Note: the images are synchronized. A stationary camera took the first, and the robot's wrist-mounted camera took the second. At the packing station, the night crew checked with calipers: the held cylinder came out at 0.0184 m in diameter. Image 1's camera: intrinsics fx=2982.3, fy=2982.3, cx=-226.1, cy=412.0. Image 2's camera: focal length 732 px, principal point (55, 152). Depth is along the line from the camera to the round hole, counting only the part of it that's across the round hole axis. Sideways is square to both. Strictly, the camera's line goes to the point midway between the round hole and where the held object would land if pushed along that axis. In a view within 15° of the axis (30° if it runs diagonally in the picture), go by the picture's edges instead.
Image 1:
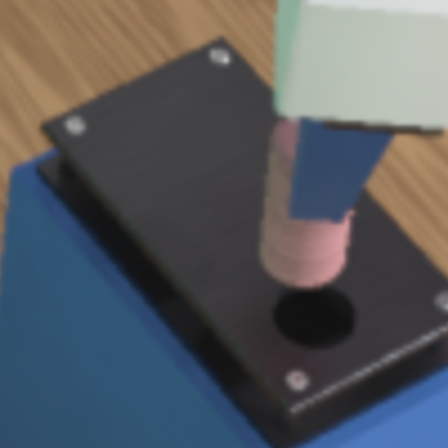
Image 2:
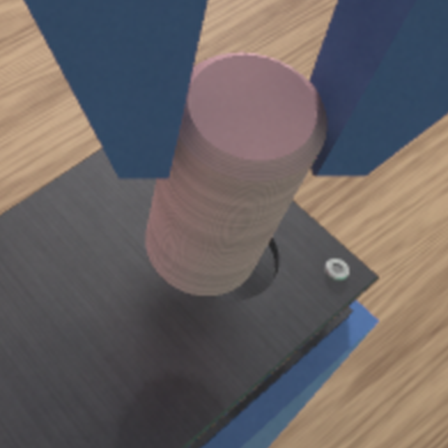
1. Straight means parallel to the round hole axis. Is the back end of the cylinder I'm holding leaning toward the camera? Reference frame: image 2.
Yes.
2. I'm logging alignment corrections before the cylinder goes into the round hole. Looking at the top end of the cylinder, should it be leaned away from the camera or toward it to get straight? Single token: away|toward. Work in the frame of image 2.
away
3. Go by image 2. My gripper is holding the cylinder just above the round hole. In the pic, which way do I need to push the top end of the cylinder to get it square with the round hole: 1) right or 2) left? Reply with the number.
2
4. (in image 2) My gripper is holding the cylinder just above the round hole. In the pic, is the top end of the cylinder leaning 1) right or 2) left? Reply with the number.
1
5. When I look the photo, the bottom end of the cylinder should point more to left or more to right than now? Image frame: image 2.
right
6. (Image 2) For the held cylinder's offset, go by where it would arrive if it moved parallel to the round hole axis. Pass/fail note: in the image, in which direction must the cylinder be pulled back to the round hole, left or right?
Right
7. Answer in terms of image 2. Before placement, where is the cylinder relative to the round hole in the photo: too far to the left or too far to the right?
It's too far to the left.
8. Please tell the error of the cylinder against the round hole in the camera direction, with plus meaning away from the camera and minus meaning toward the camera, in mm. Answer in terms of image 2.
-7 mm
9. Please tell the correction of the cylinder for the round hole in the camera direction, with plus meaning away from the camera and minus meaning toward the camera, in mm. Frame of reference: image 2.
+7 mm
